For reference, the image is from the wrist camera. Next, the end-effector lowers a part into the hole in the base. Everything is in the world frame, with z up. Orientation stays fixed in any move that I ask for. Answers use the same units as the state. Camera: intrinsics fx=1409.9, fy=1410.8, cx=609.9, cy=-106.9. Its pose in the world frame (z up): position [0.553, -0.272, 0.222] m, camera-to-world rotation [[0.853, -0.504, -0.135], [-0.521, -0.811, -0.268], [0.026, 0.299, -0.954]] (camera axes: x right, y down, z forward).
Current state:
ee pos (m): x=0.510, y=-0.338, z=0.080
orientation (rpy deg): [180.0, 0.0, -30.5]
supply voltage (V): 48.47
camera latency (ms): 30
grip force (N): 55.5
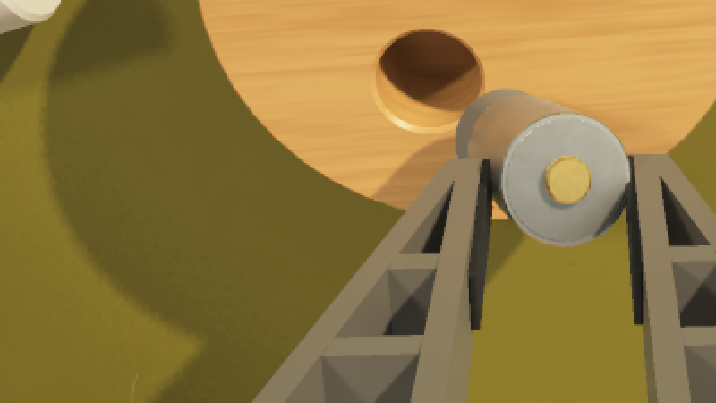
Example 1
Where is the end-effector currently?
x=0.510, y=-0.338, z=0.080

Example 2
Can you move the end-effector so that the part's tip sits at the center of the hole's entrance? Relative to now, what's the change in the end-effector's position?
x=-0.008, y=0.010, z=-0.010
